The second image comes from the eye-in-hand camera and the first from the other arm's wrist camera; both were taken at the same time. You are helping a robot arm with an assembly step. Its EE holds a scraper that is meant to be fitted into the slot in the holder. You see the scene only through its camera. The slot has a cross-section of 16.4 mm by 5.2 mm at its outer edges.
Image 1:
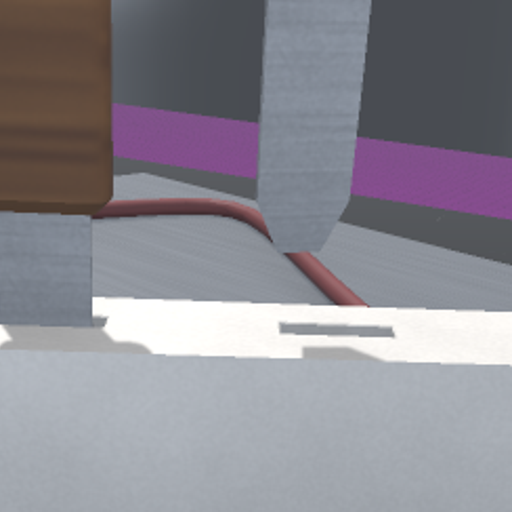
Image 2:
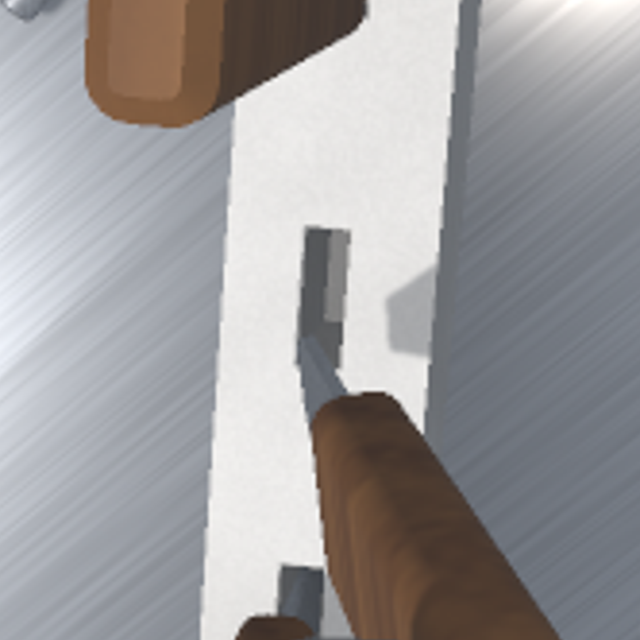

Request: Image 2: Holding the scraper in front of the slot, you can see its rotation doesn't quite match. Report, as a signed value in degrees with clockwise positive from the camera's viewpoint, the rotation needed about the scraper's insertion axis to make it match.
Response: +11 degrees
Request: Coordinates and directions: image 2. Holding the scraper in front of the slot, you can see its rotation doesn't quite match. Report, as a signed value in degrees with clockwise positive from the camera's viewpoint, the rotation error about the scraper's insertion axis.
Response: -11 degrees
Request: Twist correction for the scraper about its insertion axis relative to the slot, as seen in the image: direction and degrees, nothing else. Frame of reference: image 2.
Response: clockwise 11°
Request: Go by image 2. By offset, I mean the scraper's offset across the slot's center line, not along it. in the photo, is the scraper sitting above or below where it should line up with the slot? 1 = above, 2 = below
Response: 2
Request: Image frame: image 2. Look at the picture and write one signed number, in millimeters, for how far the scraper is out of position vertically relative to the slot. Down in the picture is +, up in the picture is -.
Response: +6.1 mm
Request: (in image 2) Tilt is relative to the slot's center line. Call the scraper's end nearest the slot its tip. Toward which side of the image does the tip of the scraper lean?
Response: Left
